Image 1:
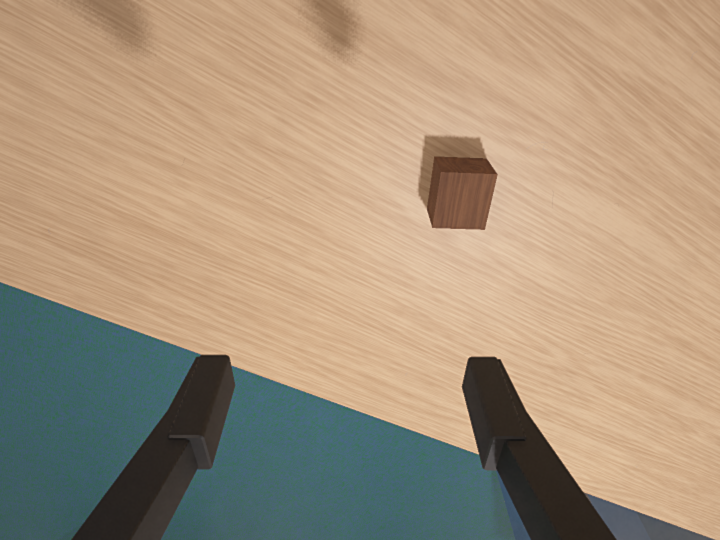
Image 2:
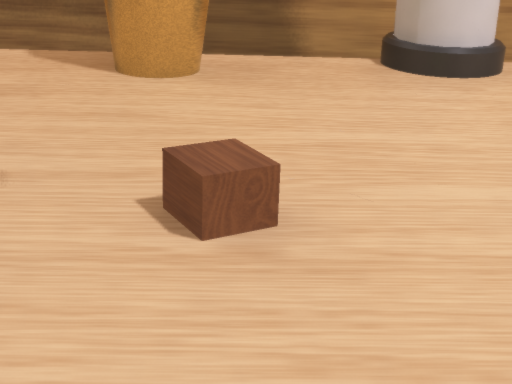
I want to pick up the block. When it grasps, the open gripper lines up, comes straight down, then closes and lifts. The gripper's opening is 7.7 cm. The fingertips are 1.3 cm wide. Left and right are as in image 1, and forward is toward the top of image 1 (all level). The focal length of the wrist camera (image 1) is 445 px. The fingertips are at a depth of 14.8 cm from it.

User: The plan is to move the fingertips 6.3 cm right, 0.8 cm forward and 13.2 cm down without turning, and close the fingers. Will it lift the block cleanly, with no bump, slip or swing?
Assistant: Yes.
